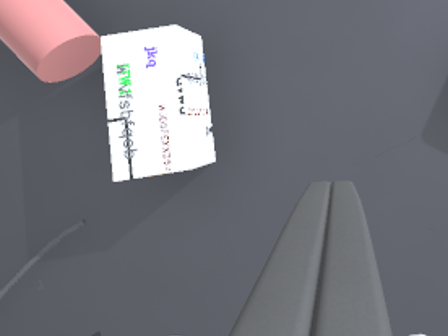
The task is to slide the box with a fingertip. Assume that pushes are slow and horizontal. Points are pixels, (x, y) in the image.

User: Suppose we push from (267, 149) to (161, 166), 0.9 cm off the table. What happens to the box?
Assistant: It slides, and turns clockwise by about 35° (seen from above).
